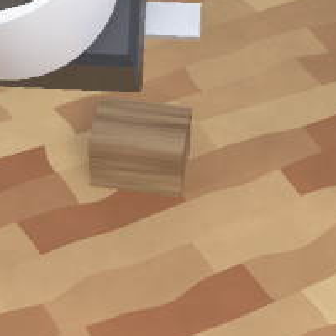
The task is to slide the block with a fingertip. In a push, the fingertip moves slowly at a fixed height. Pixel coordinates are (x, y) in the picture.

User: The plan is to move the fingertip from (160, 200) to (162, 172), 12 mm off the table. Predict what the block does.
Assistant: It slides, and turns counterclockwise by about 10° (seen from above).
